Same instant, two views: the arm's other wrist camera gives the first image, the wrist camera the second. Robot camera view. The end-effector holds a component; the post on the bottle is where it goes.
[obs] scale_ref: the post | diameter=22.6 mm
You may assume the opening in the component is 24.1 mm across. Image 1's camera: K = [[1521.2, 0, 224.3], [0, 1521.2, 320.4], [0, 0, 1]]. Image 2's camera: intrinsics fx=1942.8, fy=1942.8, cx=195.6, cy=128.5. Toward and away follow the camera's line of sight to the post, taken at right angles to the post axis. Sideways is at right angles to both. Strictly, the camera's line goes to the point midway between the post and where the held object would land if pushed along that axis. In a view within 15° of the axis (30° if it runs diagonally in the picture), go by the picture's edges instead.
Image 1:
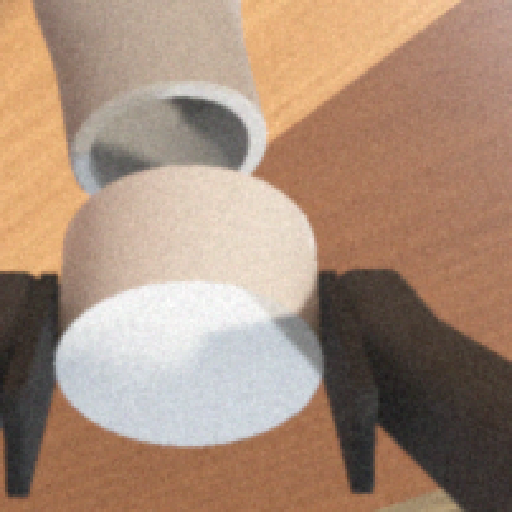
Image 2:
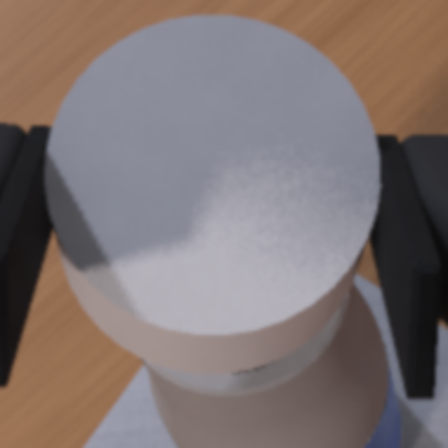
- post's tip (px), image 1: (169, 153)
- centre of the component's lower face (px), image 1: (189, 252)
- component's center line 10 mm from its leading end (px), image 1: (189, 324)
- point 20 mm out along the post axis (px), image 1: (199, 296)
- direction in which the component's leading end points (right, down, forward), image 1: [-0.02, -0.77, 0.63]
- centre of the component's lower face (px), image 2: (210, 223)
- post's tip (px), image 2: (231, 279)
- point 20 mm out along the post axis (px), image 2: (199, 202)
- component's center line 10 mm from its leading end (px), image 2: (212, 191)
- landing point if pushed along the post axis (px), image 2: (232, 276)
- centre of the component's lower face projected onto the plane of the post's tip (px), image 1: (169, 155)
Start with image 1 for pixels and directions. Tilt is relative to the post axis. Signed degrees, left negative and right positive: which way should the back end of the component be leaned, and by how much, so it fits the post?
+8°
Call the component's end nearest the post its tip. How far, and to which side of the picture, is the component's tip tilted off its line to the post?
8° to the right
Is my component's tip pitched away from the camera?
Yes.
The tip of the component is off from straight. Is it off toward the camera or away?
away
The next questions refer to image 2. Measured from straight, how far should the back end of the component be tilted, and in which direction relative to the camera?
8°, away from the camera
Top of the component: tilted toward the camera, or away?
Toward
